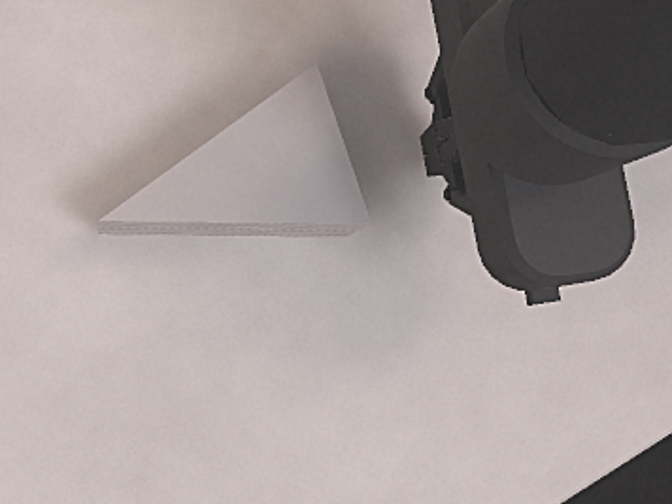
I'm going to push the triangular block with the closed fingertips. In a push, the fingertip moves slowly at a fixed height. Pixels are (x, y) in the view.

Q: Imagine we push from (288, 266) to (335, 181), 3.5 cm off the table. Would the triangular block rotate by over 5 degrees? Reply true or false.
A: true
